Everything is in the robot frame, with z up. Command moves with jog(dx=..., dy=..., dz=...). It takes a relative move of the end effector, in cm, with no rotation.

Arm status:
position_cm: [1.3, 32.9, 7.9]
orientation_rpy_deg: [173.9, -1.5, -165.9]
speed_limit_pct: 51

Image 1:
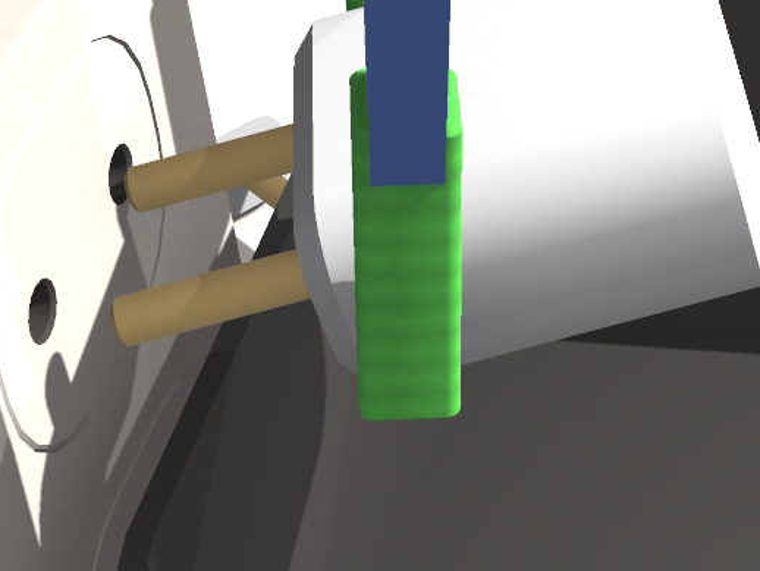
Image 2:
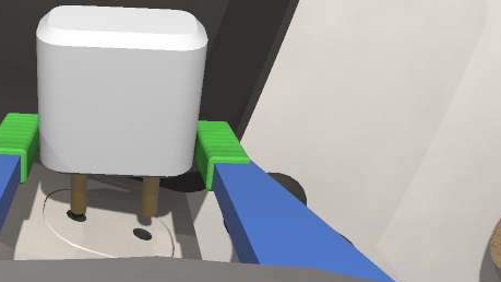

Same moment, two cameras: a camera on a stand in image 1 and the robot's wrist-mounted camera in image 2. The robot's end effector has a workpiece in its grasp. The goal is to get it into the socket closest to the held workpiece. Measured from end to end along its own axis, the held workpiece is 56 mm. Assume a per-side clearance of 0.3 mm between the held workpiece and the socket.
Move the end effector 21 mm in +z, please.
jog(dx=0.0, dy=0.0, dz=2.1)
